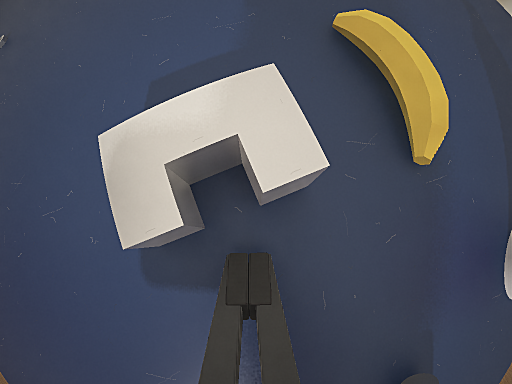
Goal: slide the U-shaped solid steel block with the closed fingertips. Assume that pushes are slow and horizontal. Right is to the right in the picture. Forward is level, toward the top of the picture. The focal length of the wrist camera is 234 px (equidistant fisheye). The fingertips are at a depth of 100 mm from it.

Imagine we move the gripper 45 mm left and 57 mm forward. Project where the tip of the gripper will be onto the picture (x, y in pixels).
[160, 143]

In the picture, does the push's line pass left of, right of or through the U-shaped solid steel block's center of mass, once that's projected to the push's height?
Left of it

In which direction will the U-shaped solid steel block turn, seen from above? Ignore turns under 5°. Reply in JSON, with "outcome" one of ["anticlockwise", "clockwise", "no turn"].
{"outcome": "clockwise"}
